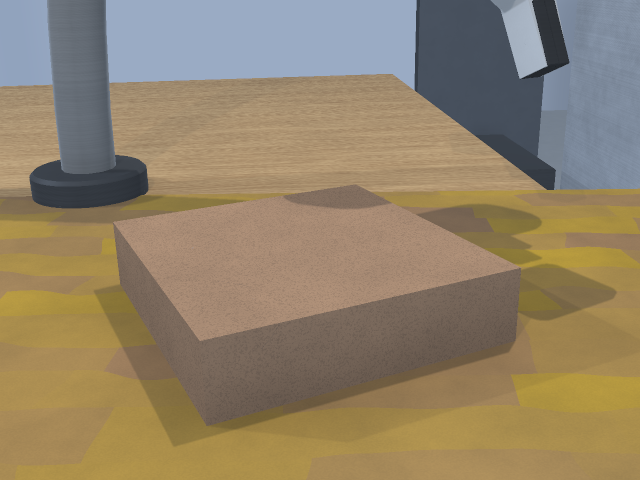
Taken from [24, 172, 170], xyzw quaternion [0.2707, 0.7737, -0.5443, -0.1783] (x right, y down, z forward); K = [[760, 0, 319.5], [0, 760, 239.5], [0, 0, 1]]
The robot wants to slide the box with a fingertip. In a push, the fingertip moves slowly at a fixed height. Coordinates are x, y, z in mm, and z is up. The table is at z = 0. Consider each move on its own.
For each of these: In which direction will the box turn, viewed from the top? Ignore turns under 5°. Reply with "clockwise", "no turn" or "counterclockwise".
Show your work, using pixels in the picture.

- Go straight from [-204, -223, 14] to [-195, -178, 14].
Center of mass: [298, 276]
Path: [227, 227] to [253, 250]
Looking along the push, its line passes 2 mm right of the center of mass.
That leaves almost no lever to turn it.
Answer: no turn

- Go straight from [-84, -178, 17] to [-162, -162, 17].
Center of mass: [298, 276]
Path: [63, 295] to [218, 266]
Looking along the push, its line passes 36 mm left of the center of mass.
Pushing on the left turns it clockwise.
Answer: clockwise

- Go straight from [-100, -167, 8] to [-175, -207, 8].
Center of mass: [298, 276]
Path: [107, 310] to [199, 253]
Looking along the push, its line passes 82 mm left of the center of mass.
Pushing on the left turns it clockwise.
Answer: clockwise
